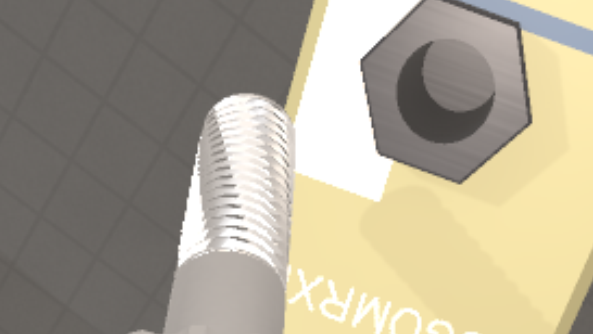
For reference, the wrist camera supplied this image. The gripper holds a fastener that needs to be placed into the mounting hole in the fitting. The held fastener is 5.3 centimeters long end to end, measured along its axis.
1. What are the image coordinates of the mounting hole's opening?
(445, 92)
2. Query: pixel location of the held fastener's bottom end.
(249, 135)
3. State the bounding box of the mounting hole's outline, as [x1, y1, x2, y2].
[396, 38, 495, 143]
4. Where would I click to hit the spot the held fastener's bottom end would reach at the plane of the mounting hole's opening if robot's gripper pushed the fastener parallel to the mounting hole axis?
(271, 123)
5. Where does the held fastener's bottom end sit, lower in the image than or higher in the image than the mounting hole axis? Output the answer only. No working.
Lower
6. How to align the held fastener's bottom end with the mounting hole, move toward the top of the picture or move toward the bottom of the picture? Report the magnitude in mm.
3.6 mm up
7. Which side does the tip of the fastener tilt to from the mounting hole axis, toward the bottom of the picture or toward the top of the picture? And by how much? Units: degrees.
22 degrees up
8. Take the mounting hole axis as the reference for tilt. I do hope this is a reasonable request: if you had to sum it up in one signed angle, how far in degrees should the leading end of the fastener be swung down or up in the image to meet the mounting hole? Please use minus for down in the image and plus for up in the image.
-22°
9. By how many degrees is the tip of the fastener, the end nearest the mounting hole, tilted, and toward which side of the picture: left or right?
9° to the left
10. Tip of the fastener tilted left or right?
Left
